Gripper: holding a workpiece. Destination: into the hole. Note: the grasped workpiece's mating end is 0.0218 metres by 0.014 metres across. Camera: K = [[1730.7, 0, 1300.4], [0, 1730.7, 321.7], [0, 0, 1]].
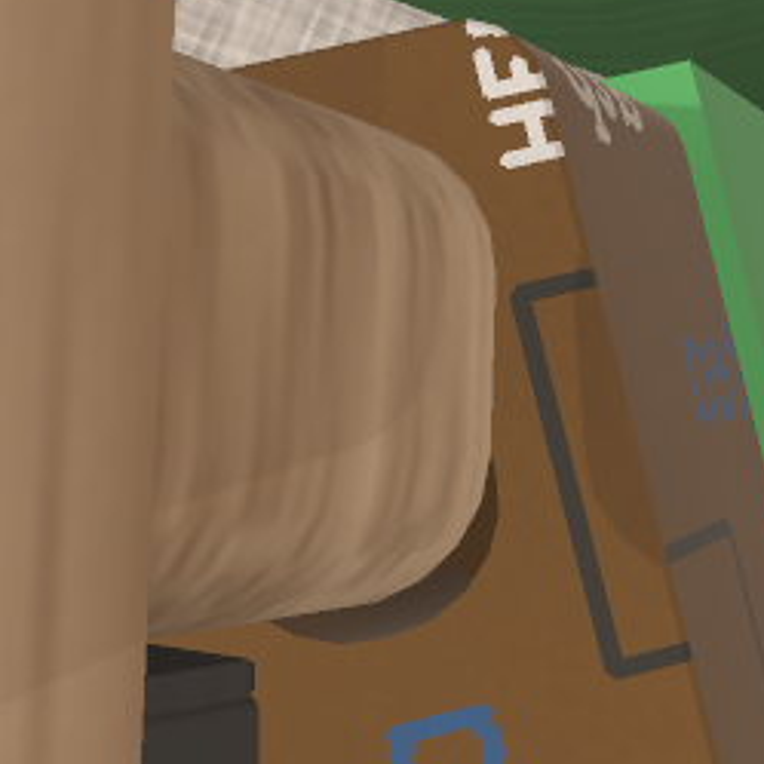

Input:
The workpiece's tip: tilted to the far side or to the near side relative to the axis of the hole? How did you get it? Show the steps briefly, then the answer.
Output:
If it were straight, the workpiece would be seen about 22° from end-on
It's seen about 28° from end-on
Its back end leans 28 - 22 = 6° to the far side, so its tip points to the near side
So: Near side
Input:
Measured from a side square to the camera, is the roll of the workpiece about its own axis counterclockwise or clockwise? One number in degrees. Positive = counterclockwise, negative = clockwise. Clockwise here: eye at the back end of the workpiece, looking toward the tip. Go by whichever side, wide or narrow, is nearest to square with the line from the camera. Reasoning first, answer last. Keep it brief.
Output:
Across its tip, its midline runs from [326, 606] to [344, 129]
Square to the camera, that would run from [300, 605] to [369, 130]
So it's rolled about 6° counterclockwise
So: 6
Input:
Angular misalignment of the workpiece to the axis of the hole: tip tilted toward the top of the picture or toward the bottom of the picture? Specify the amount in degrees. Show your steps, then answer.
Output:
Tip at [335, 365]
10 mm back along its center line: [200, 351]
If it were straight, that would be at [224, 368]
The difference has a component of 17.9 px toward the top of the picture
At about 25.45 px/mm, that's 17.9 / 25.45 = 0.7 mm
Its back end leans asin(0.7 / 10) = 4° that way, so its tip points toward the bottom of the picture
So: Down, 4 deg
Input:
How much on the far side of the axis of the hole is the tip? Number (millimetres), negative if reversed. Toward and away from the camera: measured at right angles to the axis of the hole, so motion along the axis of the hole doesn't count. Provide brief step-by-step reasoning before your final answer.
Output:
Tip at [335, 365], hole at [332, 429]
Gap along the axis ≈ 11.5 mm
Pushed straight in, it lands at [433, 362]
Its miss has a component of 104.7 px to the near side
Scale that way ≈ 20.49 px/mm
Offset = 104.7 / 20.49 = 5.1 mm
So: -5.1
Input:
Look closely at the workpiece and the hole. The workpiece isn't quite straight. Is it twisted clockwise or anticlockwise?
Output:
clockwise
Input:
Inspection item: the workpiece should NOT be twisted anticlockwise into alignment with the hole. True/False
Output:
False
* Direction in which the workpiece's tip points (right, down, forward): [-0.03, 0.08, 1.00]
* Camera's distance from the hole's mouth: 10.2 cm
